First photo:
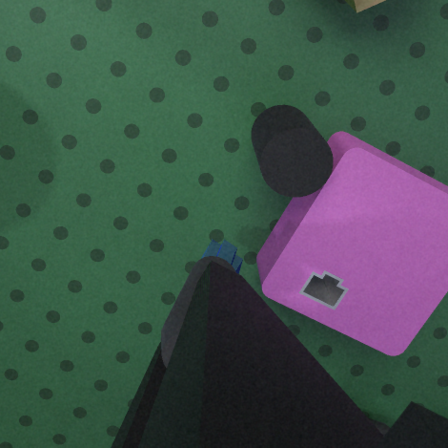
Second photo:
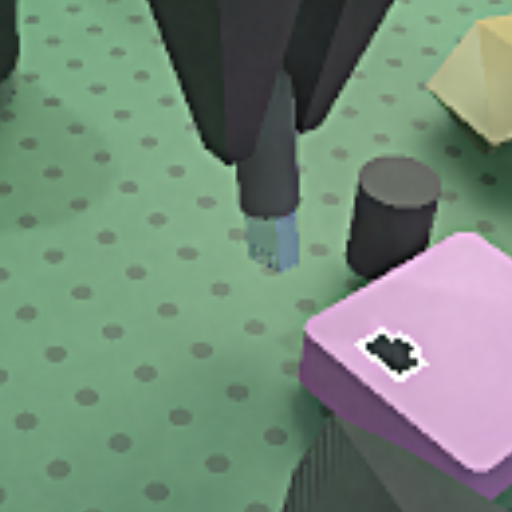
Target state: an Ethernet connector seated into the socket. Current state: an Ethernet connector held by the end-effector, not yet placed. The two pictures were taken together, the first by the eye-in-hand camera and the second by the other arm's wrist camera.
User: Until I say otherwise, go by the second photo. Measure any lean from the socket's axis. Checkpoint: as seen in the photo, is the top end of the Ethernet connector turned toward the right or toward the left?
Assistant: left
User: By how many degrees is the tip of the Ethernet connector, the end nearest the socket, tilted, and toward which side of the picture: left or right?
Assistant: 10° to the right
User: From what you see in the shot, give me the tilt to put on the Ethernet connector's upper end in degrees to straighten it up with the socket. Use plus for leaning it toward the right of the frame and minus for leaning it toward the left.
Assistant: 10°
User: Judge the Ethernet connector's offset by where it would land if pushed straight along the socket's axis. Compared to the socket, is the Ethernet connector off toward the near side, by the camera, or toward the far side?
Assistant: Toward the far side, 21.4 mm.
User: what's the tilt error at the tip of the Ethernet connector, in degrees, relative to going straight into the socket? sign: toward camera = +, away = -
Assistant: +10°
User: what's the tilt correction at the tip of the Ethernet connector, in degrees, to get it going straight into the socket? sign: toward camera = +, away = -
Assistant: -10°
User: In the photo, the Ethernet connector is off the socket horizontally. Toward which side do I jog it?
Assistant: The right side
